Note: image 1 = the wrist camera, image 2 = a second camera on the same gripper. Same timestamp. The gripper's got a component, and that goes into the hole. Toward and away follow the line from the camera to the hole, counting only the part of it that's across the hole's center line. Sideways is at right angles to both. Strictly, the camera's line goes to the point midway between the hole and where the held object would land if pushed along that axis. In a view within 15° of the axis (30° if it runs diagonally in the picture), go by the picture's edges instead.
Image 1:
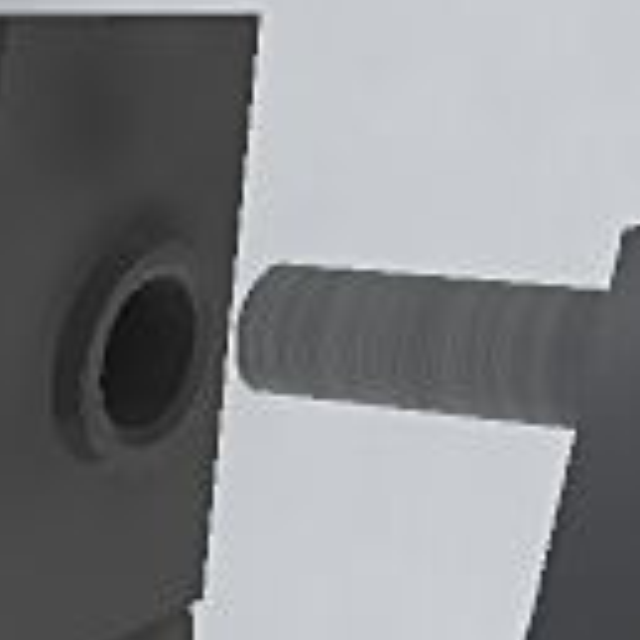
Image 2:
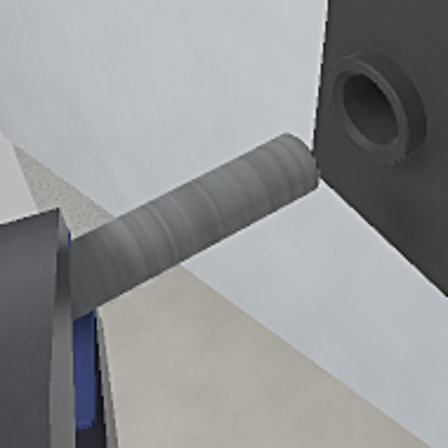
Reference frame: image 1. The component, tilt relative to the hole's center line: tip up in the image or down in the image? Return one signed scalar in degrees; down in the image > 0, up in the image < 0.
0
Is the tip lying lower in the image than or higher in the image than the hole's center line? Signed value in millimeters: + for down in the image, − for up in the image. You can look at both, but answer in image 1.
-3.7
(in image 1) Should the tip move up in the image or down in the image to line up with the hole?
down
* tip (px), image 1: (267, 326)
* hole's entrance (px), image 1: (158, 352)
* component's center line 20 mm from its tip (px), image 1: (406, 340)
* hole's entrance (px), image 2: (363, 112)
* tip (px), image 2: (301, 160)
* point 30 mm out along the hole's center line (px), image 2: (245, 173)
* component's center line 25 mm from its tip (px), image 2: (198, 214)
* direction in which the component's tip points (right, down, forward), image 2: [0.87, -0.38, 0.31]
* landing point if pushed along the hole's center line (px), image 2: (363, 128)
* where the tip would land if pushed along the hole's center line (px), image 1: (159, 315)
